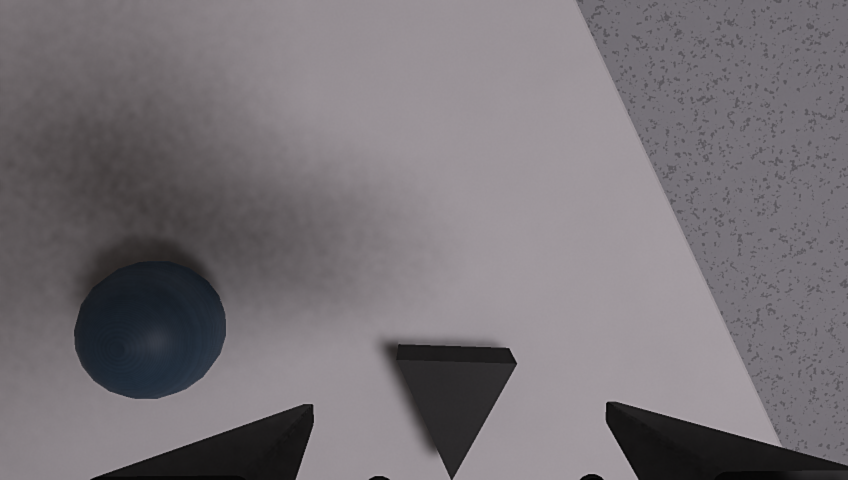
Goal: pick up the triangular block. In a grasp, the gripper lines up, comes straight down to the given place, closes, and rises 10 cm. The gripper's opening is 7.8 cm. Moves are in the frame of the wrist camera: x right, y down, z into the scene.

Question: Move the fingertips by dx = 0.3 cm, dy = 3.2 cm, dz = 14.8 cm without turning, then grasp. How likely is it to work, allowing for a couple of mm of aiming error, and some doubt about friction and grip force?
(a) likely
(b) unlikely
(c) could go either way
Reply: a
